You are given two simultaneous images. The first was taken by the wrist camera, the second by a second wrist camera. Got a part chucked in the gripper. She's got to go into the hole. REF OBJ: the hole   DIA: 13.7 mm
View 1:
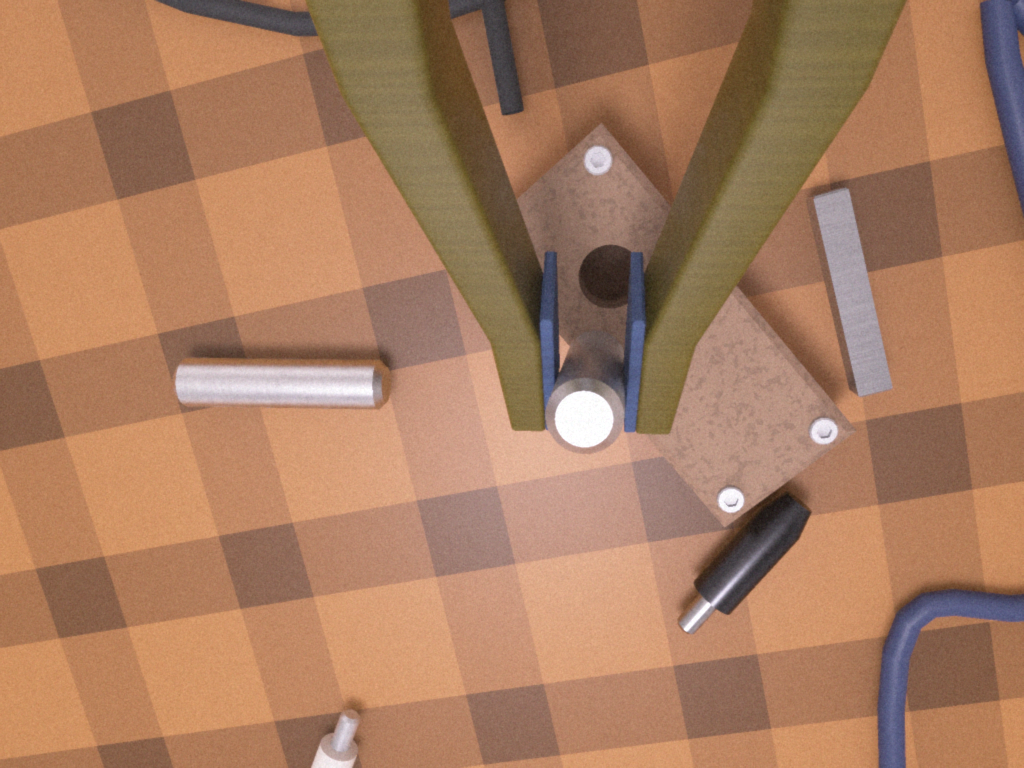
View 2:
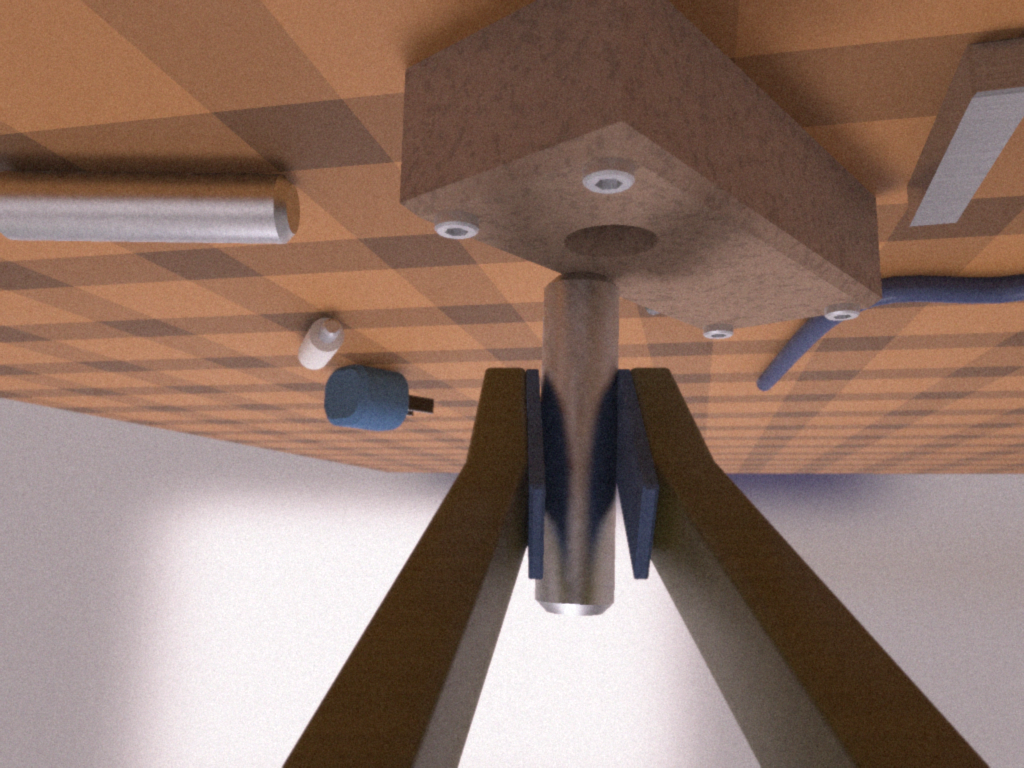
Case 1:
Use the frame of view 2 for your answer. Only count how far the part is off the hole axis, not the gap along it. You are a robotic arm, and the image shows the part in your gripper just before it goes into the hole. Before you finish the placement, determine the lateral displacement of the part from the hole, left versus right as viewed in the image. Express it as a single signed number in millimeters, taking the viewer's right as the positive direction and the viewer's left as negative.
-4.4 mm
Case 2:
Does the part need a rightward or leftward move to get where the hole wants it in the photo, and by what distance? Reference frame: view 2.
Rightward, 4.4 mm
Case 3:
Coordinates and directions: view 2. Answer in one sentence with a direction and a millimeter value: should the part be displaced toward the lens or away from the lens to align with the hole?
It should be displaced 17.1 mm toward the lens.
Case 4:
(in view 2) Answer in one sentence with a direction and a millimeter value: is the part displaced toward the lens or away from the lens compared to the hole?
It is displaced 17.1 mm away from the lens.
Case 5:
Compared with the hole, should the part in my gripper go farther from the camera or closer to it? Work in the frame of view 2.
It should go closer to the camera.
